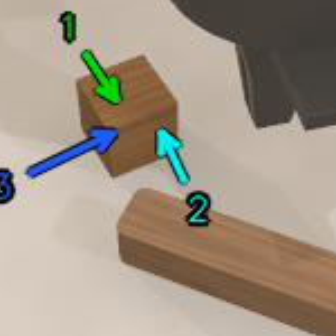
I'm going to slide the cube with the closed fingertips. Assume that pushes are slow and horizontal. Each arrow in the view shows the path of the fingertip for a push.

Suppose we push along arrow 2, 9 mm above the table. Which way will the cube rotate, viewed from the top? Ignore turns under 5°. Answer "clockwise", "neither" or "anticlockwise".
anticlockwise
